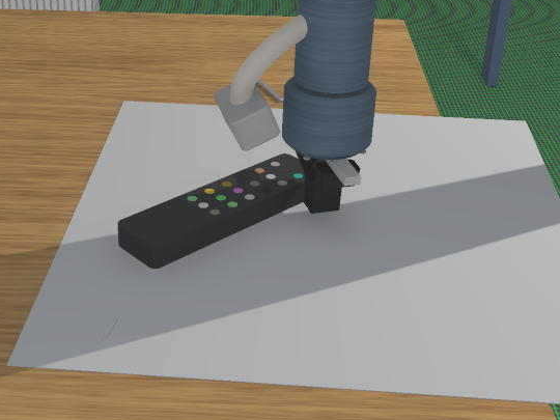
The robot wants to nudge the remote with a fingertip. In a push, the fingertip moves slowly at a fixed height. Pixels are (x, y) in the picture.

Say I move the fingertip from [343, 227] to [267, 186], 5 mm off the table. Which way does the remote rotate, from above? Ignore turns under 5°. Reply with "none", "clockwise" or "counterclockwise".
counterclockwise

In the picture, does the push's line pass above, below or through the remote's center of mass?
Above it

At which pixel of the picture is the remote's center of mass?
[225, 206]

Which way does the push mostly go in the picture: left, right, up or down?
left
